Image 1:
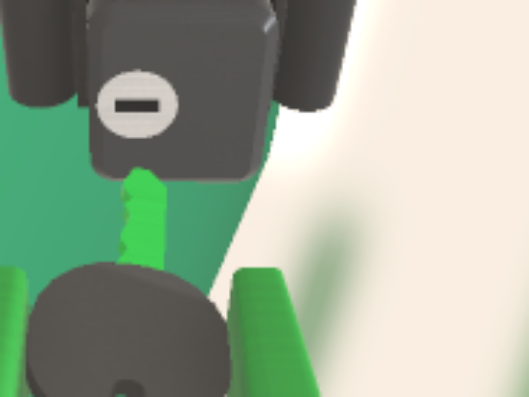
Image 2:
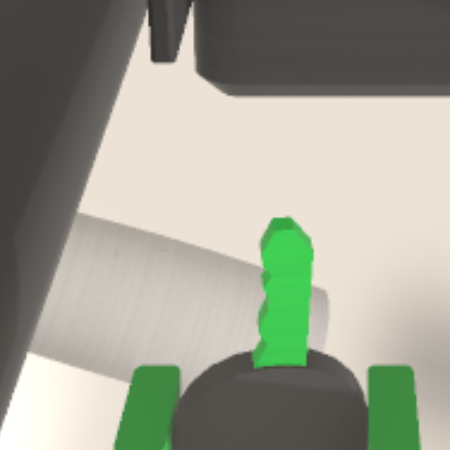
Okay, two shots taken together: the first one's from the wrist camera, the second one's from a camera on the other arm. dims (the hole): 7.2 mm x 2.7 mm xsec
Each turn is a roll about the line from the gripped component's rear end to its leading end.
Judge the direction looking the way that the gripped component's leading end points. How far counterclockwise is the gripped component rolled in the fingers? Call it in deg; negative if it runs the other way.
-9

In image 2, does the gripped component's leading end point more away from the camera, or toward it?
Toward
